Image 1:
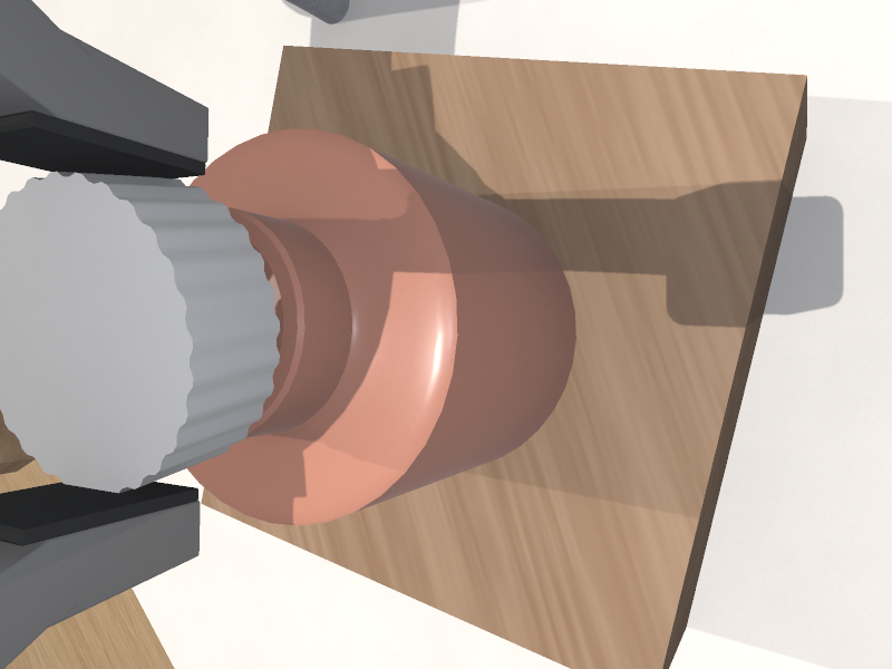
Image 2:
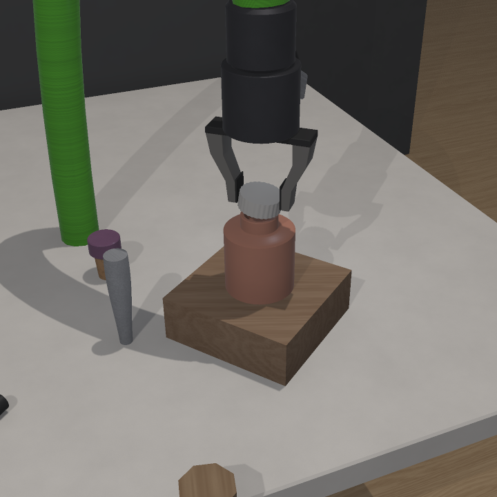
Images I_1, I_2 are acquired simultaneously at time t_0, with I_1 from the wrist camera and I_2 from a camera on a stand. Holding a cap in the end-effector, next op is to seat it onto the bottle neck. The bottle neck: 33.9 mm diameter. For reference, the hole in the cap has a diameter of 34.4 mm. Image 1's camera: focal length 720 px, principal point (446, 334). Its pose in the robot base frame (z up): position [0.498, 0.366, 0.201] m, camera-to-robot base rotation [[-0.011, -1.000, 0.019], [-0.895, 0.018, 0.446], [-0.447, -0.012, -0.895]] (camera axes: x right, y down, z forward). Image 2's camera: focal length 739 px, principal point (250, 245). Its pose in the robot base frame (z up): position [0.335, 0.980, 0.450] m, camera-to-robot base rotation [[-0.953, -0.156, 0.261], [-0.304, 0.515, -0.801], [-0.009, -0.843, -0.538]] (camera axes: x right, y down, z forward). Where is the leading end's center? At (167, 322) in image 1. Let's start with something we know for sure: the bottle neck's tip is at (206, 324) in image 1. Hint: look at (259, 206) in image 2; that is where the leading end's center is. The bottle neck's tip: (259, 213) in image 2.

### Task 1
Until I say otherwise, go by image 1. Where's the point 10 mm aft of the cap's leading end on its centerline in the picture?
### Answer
(103, 333)
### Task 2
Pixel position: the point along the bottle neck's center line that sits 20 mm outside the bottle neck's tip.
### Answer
(80, 319)
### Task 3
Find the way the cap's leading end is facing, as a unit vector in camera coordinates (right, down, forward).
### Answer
[0.45, -0.14, 0.88]
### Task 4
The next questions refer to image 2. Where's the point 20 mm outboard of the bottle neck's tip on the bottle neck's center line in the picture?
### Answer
(259, 193)
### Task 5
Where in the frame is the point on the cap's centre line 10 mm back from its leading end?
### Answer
(260, 197)
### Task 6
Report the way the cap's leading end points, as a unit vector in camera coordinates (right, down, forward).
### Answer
[-0.14, 0.80, 0.58]
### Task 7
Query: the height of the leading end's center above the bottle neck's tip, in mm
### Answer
7
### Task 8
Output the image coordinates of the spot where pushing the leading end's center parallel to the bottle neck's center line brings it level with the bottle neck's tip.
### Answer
(259, 213)
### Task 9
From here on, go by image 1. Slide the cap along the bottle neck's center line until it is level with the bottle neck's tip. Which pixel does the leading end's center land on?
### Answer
(205, 323)
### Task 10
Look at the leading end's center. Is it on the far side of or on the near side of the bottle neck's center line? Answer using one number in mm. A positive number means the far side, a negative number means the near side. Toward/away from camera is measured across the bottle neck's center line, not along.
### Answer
0
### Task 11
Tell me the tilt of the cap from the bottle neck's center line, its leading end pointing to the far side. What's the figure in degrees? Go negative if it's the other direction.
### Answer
0
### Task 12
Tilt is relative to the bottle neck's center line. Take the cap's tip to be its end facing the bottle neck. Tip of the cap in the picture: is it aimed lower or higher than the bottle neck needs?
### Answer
higher
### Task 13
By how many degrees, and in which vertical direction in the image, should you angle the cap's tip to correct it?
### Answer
9° down
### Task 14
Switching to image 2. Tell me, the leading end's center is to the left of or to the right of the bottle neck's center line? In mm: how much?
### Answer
0 mm
